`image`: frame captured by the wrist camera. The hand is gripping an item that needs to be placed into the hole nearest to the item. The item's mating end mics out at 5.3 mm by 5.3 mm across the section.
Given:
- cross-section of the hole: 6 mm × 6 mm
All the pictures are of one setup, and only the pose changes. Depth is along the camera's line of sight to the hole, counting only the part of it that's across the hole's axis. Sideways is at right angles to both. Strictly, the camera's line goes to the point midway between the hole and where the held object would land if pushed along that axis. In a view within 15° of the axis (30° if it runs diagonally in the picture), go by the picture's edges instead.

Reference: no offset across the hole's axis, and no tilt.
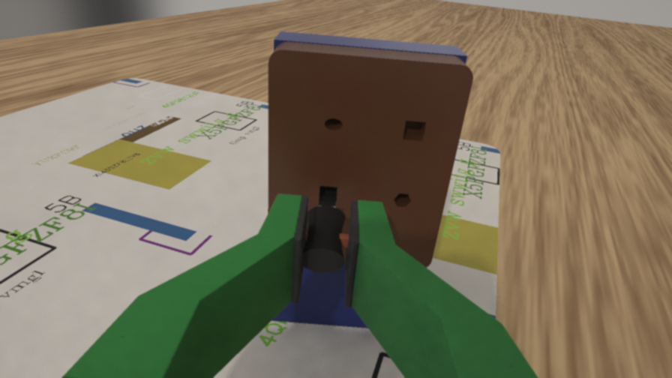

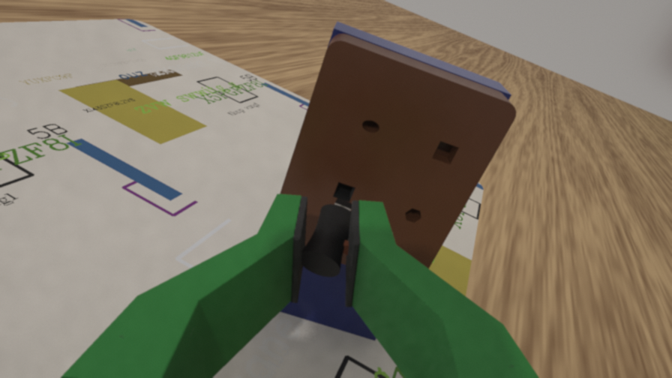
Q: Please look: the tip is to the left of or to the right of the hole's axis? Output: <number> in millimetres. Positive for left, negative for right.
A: -0.2
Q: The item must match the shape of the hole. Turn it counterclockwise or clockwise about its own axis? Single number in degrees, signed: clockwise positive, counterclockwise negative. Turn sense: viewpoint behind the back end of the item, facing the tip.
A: 1
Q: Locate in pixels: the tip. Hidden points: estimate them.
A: [343, 205]
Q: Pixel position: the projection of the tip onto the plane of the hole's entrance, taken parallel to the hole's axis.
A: [344, 191]
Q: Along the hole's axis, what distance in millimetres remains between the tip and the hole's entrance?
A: 9.2 mm

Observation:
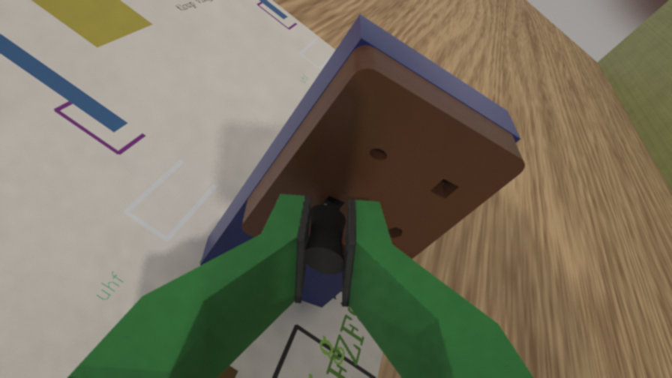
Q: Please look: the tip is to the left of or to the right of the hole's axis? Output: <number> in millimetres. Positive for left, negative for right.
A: 1.1
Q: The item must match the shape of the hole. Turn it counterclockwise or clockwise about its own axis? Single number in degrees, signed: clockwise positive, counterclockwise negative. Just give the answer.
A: 5
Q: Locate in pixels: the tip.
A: [328, 207]
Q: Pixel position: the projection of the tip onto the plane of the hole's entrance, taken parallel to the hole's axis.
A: [328, 205]
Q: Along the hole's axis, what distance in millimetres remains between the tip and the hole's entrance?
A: 0.9 mm

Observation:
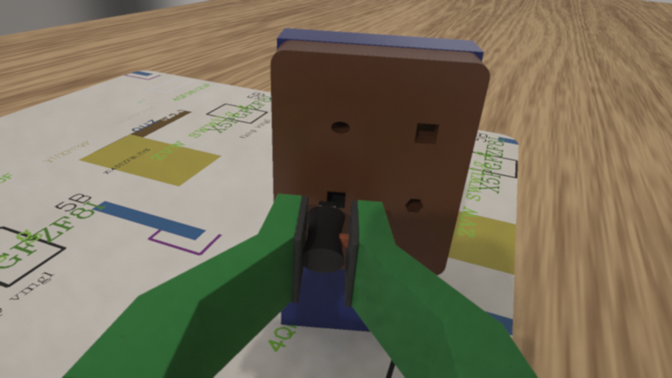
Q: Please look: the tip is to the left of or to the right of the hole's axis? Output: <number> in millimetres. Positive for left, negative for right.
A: 2.6
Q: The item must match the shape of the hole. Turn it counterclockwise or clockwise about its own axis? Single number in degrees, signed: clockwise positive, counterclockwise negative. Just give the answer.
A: -1
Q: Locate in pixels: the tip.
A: [327, 207]
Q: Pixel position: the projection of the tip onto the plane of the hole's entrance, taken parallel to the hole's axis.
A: [327, 204]
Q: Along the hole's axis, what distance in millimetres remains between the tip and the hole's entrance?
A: 1.7 mm

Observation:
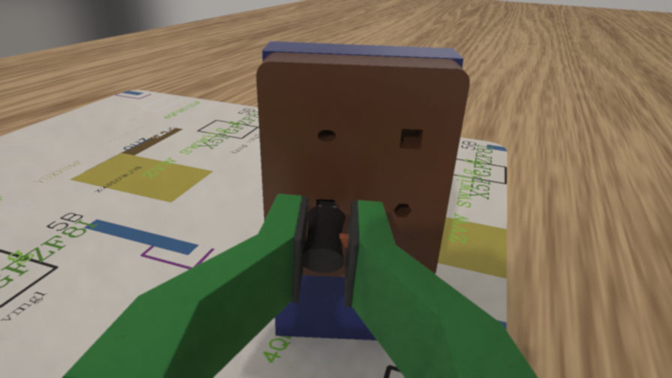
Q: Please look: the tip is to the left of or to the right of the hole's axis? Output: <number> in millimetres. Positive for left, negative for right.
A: -0.6
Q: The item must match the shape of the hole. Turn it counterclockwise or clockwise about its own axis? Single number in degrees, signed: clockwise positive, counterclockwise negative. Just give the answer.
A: -3
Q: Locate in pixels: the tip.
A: [327, 207]
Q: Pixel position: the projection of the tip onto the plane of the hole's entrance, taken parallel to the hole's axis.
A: [327, 203]
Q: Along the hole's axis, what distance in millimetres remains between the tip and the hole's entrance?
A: 2.1 mm

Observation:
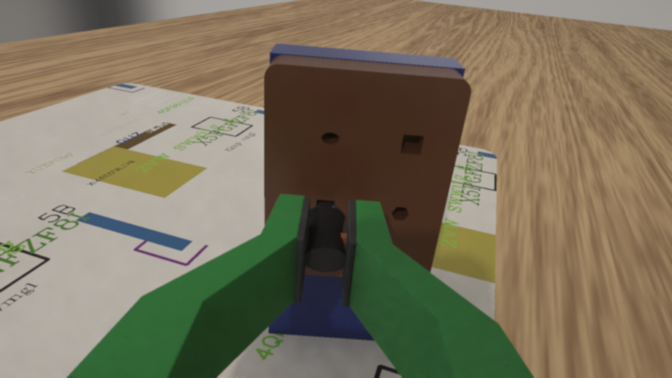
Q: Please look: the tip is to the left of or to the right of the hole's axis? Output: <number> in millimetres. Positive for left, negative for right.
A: -0.2
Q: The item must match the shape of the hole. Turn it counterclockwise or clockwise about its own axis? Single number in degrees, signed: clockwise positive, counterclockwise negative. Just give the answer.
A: 0
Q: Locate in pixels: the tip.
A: [325, 207]
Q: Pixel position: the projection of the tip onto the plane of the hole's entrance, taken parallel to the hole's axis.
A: [326, 200]
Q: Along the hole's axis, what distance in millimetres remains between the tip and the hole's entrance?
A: 4.6 mm

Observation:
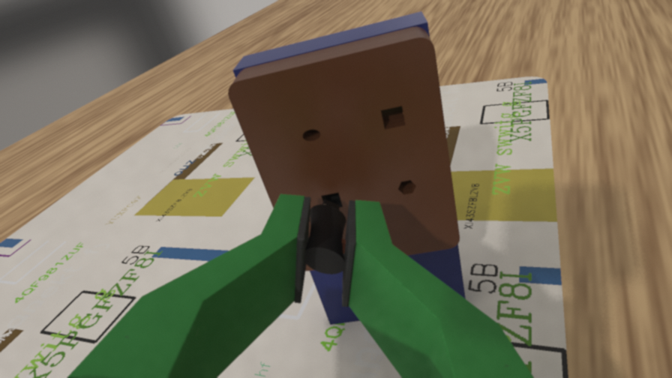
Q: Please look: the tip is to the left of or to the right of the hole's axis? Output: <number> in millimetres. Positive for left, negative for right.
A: 0.9
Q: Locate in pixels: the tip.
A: [328, 207]
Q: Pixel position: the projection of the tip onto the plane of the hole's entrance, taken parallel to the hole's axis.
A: [329, 196]
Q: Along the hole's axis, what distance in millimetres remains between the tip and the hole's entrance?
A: 6.0 mm

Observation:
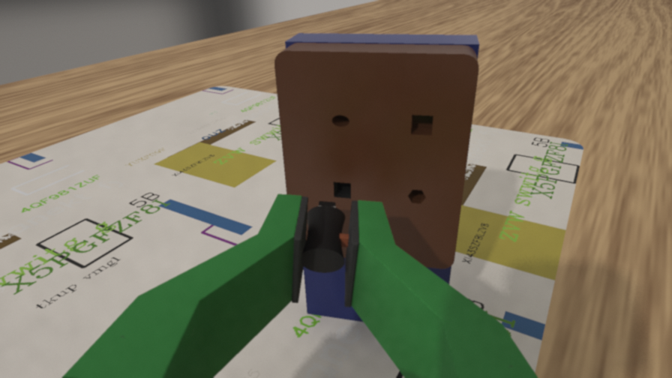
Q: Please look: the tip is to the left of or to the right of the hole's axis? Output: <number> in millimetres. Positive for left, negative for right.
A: 2.4
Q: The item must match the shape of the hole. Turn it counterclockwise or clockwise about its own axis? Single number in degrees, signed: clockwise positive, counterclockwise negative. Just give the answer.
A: -6
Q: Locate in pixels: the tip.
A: [327, 207]
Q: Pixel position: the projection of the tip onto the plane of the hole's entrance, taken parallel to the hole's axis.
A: [335, 189]
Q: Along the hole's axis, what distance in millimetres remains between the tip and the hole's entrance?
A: 11.7 mm
